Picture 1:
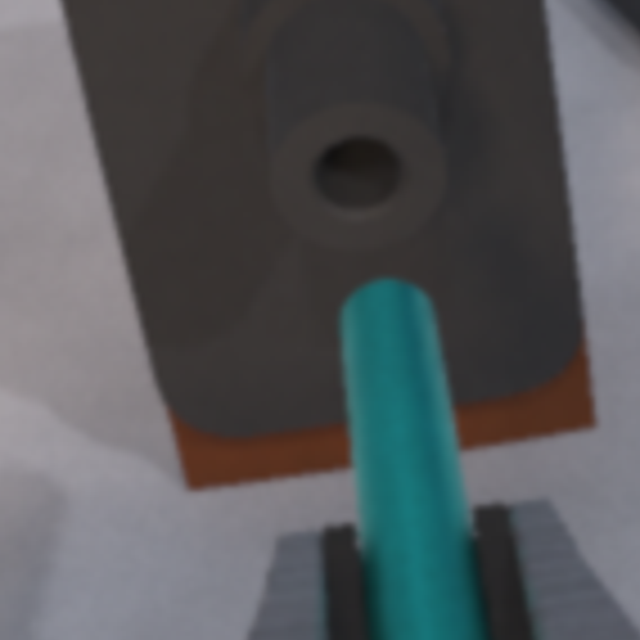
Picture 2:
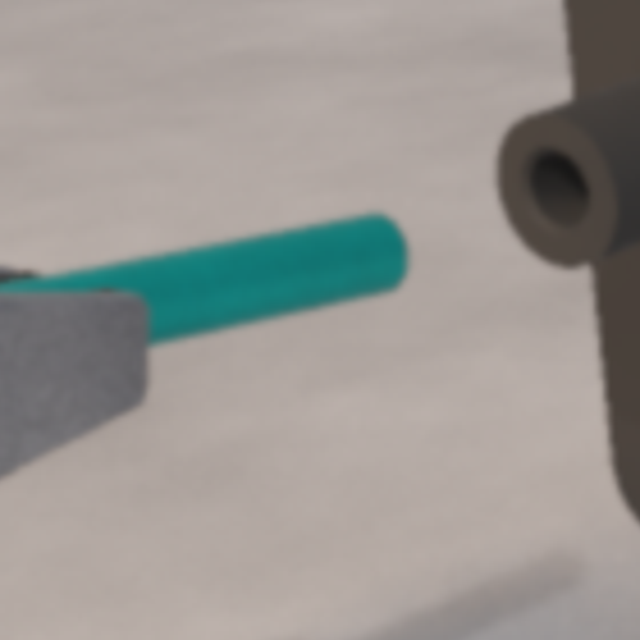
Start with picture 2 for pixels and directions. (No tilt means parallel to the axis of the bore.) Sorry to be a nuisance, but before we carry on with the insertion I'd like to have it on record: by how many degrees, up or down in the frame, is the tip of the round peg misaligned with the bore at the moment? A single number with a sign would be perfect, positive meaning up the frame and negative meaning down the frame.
-7.0°

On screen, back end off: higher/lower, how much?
Higher, 7.0°

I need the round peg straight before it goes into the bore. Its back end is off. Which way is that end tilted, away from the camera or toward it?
Toward the camera.

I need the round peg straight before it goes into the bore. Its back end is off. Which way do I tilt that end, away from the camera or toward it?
Away from the camera.

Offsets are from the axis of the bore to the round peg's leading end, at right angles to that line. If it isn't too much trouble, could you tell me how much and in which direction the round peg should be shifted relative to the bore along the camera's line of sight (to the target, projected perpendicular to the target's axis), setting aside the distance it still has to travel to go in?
1.0 mm away from the camera
